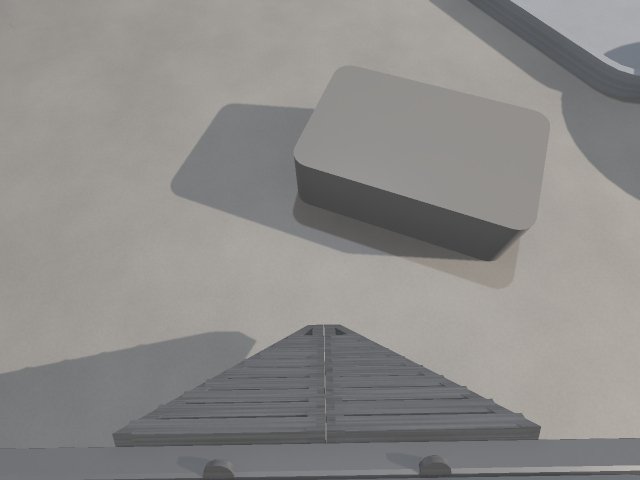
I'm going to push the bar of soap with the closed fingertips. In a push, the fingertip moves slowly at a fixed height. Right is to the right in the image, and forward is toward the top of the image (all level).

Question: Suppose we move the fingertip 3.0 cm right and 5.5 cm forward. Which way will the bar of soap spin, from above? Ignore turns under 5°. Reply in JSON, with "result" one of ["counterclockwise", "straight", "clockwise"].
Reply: {"result": "straight"}

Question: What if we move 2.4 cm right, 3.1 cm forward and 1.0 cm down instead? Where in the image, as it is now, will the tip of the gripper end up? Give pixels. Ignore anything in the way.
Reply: (388, 251)

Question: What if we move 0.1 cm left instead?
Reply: (319, 330)

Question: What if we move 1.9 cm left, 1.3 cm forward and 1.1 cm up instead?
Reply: (258, 278)

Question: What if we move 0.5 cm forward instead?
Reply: (323, 315)
